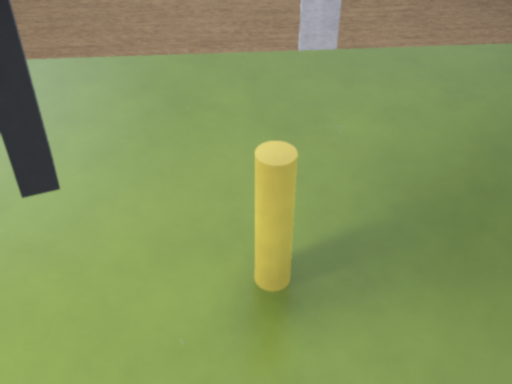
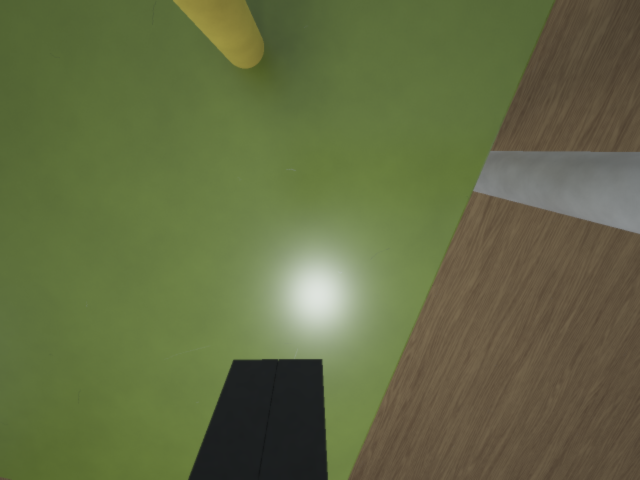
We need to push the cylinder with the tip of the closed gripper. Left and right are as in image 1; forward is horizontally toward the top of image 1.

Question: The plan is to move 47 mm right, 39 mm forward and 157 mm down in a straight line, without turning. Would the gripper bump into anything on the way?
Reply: Yes.
